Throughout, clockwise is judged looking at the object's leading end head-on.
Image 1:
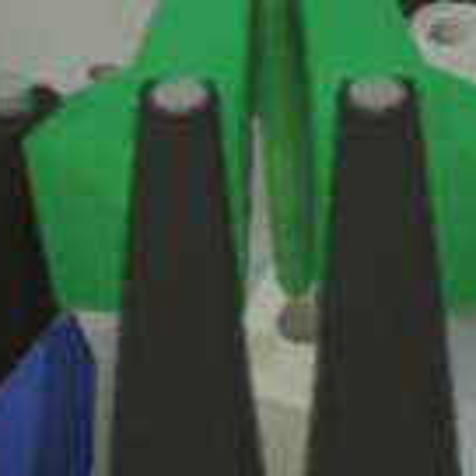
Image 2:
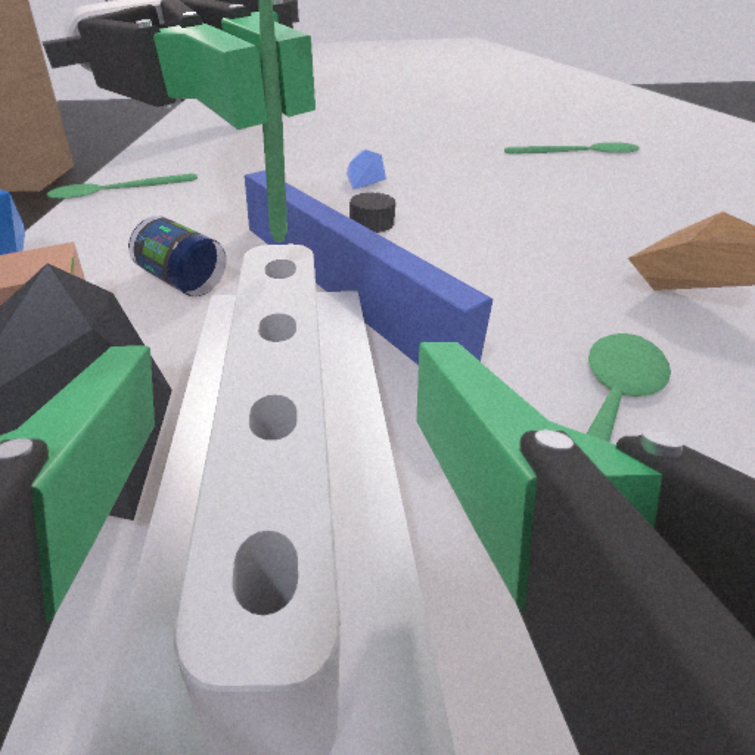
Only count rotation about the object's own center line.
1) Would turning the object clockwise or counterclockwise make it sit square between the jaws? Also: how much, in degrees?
clockwise, 25°
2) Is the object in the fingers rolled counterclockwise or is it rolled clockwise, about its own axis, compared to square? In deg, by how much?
counterclockwise, 25°
